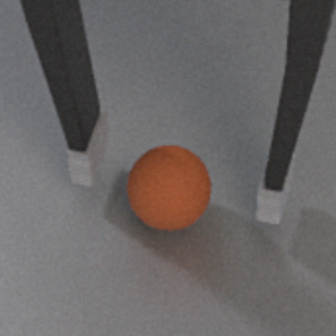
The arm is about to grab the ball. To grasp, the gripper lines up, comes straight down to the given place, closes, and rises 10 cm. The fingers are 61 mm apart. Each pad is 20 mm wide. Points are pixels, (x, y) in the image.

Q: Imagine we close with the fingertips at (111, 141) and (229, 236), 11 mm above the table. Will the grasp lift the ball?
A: Yes.
